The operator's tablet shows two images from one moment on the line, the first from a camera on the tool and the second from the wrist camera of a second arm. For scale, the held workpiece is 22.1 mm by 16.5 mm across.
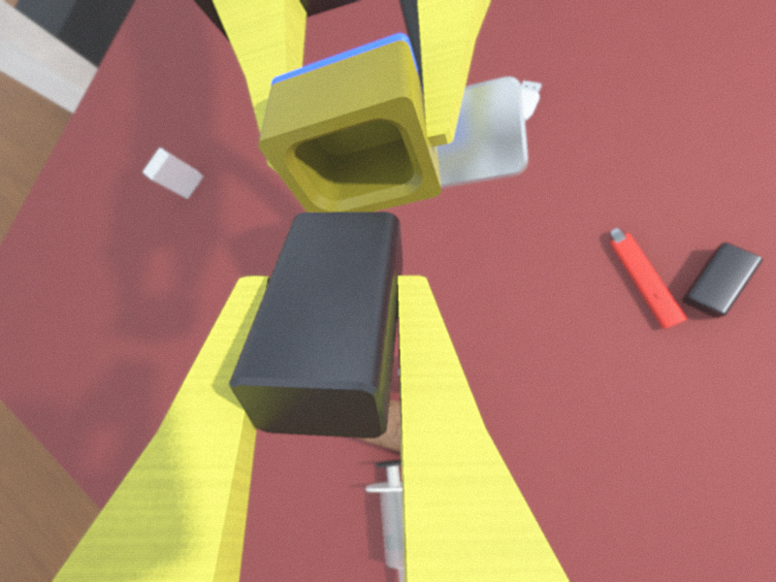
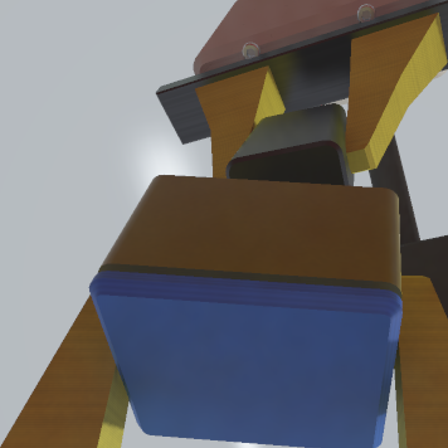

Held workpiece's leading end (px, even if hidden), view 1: [350, 241]
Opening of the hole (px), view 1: [355, 170]
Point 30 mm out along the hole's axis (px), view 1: [351, 277]
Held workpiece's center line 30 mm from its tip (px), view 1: [322, 359]
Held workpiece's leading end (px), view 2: [290, 193]
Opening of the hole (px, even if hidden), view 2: [277, 264]
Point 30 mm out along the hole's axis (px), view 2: [299, 169]
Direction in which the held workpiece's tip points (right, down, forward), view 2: [-0.04, 0.48, -0.87]
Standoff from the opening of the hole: 20.9 mm
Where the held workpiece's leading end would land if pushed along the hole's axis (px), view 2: [273, 264]
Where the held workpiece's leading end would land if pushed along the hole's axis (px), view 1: [353, 171]
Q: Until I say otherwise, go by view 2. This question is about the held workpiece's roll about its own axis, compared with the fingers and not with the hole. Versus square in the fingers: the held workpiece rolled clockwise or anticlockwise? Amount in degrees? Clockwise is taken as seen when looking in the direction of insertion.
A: Anticlockwise, 5 degrees
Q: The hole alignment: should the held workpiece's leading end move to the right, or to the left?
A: Right
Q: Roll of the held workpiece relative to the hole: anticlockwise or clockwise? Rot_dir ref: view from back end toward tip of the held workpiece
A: Clockwise
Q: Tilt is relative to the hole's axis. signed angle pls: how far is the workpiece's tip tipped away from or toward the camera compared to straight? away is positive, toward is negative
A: -14°
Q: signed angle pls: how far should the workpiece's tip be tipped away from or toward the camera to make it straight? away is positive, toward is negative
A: +14°
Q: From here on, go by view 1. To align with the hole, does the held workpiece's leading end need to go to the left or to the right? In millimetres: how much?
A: Right, 0.6 mm
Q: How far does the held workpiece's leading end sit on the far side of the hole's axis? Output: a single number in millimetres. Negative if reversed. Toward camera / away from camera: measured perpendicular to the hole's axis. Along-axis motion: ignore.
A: 0.3
